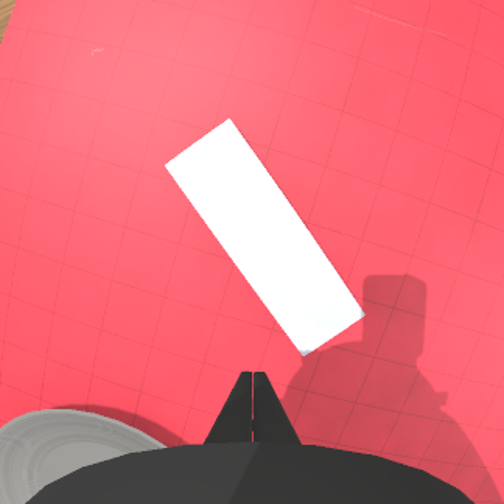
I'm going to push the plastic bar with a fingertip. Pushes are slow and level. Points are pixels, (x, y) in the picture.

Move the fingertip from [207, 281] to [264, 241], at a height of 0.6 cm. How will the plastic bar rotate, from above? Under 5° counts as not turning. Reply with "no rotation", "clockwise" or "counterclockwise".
no rotation
